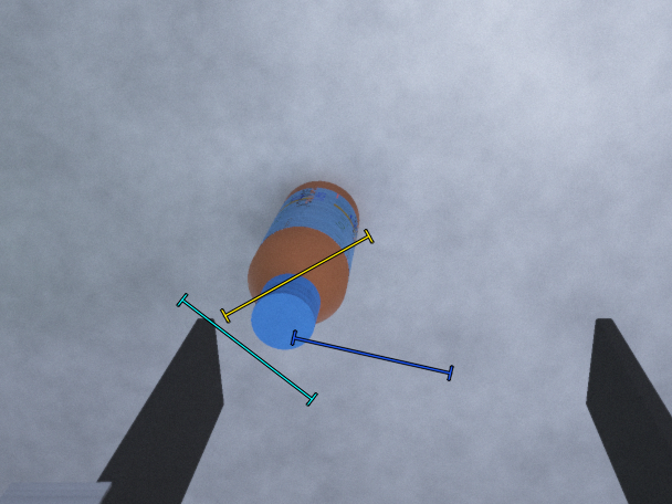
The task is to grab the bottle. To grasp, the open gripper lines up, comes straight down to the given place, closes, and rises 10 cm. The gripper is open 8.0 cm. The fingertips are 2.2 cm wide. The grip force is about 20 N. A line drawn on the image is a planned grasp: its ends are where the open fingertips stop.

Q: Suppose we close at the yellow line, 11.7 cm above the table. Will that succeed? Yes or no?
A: Yes
